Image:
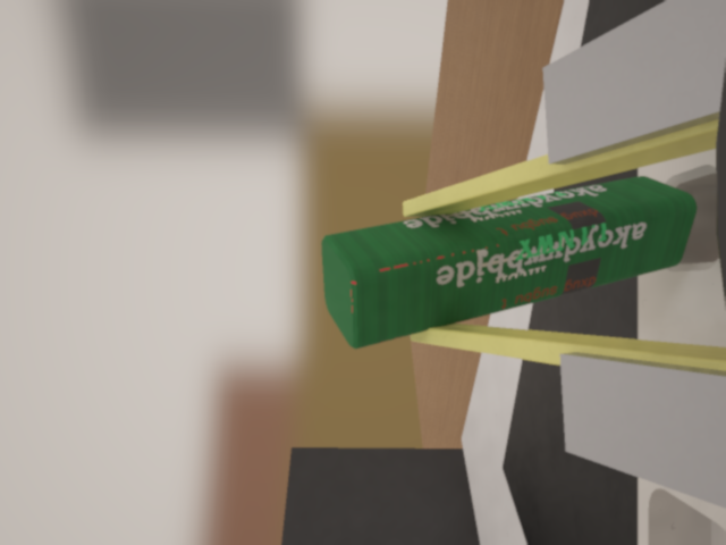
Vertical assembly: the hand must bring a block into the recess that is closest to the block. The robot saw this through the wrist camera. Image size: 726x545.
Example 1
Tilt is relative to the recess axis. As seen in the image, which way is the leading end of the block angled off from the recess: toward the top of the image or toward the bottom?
top
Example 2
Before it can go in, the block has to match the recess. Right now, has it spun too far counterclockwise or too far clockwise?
clockwise
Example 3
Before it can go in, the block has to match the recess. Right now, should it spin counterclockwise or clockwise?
counterclockwise
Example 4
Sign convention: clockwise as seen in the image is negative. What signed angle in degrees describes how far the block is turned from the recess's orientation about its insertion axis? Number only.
-31
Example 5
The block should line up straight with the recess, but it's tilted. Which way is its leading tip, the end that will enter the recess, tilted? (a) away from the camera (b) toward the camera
a
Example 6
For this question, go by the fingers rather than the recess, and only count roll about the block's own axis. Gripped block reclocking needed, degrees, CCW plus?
+29°
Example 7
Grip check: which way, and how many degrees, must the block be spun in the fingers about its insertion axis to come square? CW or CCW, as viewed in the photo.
CCW 29°
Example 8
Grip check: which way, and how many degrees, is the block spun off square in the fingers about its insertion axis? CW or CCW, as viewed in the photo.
CW 29°
